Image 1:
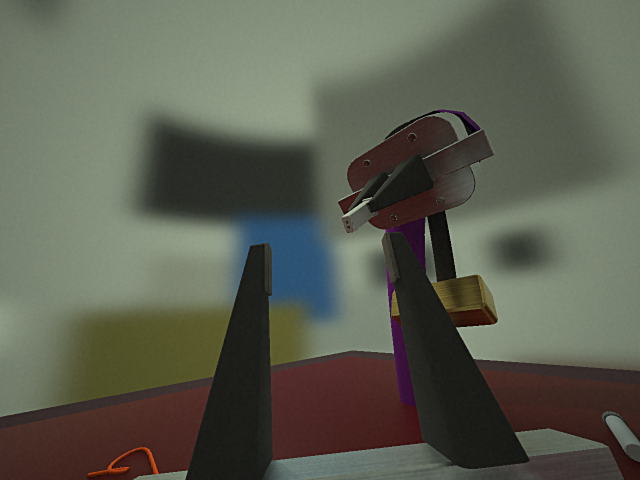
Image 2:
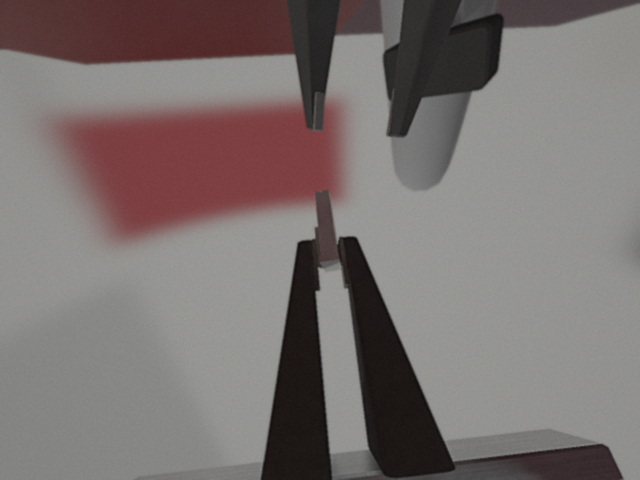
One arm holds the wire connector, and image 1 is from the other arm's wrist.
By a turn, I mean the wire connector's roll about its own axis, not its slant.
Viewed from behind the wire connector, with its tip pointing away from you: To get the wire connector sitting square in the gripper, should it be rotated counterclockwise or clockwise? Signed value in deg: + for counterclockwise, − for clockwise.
-10
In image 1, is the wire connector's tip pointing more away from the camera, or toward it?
Toward
